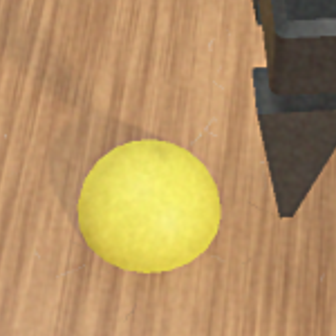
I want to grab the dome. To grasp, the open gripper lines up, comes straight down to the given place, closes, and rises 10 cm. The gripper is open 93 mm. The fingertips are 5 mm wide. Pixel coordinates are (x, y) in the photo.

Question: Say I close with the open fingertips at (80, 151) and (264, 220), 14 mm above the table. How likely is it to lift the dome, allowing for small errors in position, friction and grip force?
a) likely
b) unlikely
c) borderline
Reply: c
